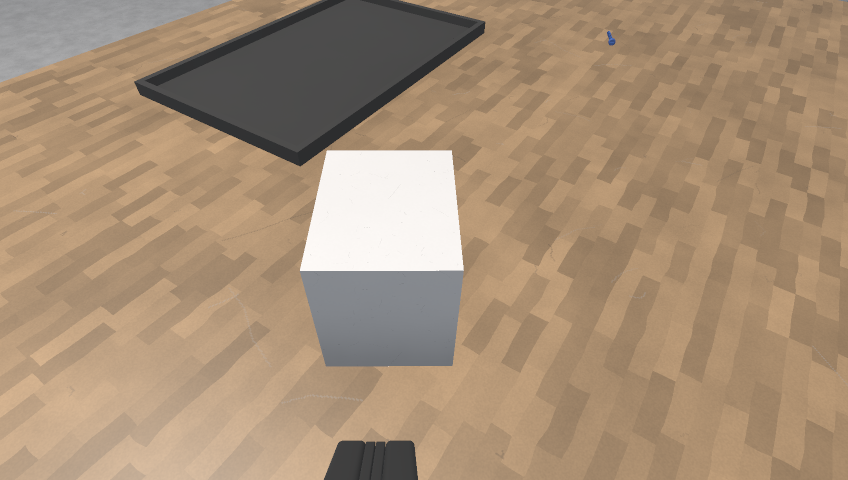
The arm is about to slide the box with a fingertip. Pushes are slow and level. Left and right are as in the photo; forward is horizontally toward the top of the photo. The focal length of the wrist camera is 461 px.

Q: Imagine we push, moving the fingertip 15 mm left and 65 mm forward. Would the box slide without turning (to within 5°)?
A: No.
